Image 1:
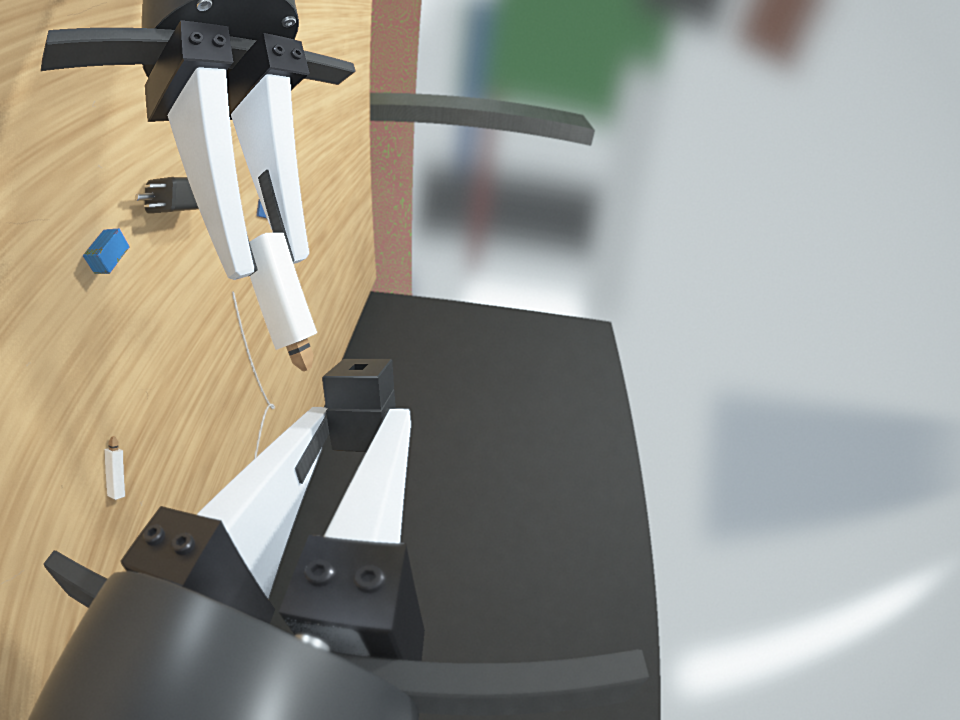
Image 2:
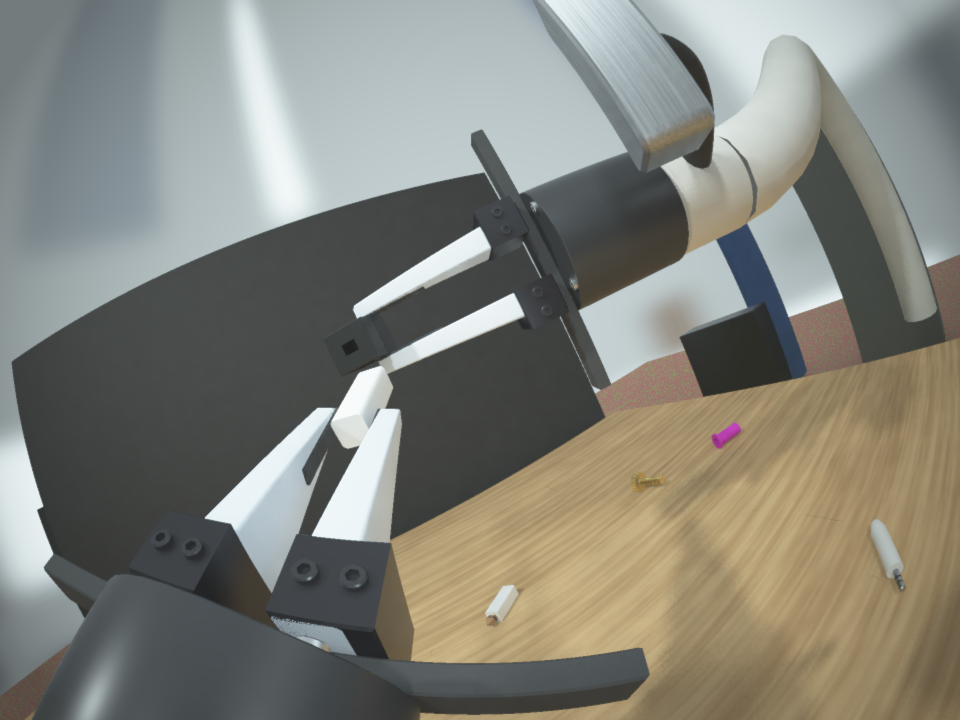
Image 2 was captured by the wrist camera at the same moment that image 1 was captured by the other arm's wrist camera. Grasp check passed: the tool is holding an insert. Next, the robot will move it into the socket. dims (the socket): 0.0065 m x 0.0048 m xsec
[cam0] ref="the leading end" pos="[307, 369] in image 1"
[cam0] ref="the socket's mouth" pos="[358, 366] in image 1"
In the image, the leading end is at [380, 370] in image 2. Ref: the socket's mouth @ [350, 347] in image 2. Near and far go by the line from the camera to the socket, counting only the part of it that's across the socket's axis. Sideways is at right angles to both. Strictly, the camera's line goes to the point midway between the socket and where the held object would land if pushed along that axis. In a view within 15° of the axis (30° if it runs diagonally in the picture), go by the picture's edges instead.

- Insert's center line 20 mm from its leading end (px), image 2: [368, 396]
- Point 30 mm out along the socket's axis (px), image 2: [312, 357]
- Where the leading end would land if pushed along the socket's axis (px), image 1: [308, 374]
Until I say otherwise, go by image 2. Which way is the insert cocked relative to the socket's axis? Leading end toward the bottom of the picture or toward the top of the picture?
Up
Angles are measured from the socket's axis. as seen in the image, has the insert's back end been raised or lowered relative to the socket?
it's been lowered.
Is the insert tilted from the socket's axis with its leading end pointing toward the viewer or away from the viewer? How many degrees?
1 deg away
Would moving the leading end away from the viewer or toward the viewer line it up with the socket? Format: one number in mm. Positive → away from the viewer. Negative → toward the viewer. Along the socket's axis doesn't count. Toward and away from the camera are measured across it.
10.0
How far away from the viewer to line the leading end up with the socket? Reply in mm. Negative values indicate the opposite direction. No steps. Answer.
10.0
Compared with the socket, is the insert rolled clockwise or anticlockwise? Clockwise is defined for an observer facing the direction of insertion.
Clockwise
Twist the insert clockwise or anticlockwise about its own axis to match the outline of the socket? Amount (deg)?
9 deg anticlockwise
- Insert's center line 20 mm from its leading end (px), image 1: [284, 308]
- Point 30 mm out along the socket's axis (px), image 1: [352, 271]
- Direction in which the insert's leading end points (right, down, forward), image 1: [0.30, 0.92, 0.24]
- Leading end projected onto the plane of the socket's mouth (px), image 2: [382, 370]
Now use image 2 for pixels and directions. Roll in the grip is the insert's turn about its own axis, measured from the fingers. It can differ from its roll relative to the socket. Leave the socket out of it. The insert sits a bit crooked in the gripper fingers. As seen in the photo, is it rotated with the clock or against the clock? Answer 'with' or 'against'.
against
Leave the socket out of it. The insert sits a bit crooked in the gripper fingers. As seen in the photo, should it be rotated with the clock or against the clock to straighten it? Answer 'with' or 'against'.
with
